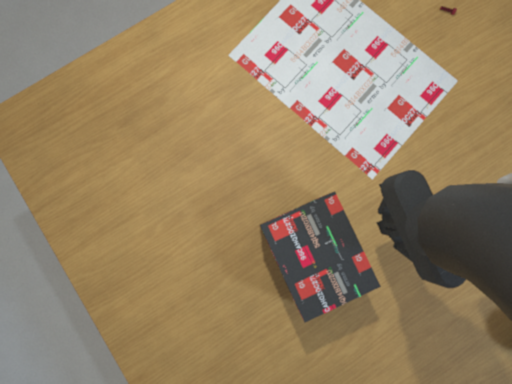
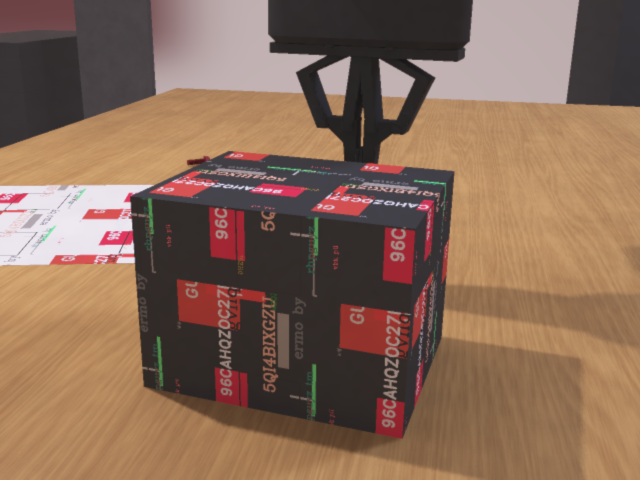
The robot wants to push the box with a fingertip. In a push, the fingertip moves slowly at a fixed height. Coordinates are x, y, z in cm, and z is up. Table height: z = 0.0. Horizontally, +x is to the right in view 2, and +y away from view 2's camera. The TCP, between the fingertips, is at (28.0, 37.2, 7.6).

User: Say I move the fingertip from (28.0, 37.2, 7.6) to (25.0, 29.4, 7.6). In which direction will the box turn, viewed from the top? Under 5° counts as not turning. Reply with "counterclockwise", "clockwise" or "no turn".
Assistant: no turn
